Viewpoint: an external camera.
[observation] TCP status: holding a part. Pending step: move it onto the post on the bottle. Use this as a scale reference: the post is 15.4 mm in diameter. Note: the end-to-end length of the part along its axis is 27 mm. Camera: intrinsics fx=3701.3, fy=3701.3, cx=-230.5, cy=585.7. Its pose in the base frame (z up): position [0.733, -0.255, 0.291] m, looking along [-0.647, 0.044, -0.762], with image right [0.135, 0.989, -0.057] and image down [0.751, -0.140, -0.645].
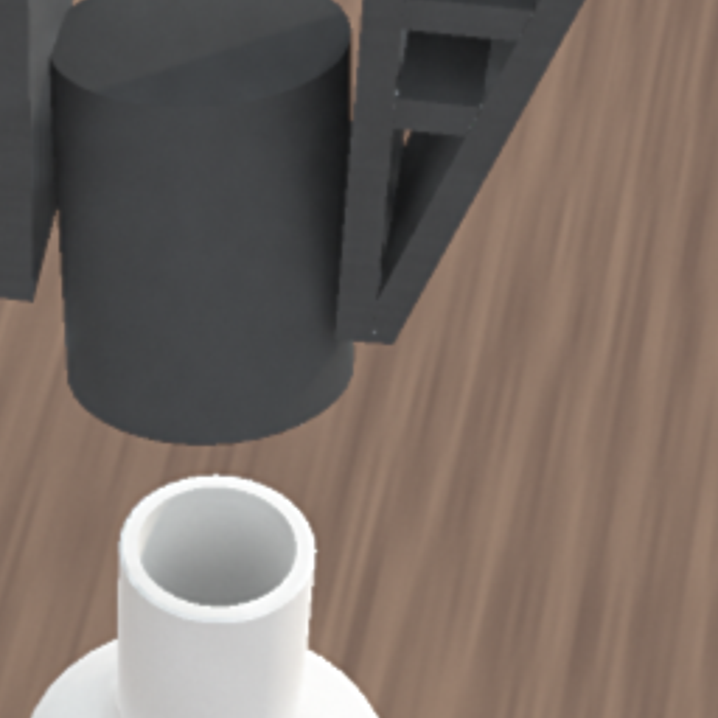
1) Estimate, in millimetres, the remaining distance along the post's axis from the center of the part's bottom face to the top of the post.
22.7 mm
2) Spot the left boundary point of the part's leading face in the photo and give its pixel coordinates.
x=67, y=372
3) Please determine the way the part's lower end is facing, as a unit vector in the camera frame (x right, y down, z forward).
[0.10, 0.82, 0.57]
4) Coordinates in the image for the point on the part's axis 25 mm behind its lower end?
x=199, y=67
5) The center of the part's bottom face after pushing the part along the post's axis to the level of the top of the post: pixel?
x=200, y=568
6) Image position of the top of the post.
x=216, y=545
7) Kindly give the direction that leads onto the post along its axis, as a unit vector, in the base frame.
[0.00, 0.00, -1.00]
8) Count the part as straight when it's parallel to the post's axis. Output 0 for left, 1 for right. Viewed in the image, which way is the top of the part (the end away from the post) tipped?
0
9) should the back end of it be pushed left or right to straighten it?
right
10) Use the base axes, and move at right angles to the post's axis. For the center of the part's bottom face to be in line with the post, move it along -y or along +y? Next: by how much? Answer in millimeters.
+y, 1.8 mm
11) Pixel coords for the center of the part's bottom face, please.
x=209, y=370
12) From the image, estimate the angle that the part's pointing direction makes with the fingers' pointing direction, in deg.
15.0°
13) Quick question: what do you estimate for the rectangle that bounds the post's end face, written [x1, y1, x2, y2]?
[119, 473, 314, 620]
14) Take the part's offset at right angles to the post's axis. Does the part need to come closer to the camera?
No.
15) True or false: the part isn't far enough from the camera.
True
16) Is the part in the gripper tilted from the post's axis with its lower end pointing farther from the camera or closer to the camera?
closer
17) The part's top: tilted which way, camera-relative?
Away from the camera.
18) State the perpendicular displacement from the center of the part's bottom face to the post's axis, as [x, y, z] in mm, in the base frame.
[-2.1, 1.8, 0.0]
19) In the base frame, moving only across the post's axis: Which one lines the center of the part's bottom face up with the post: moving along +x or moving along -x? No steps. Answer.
-x
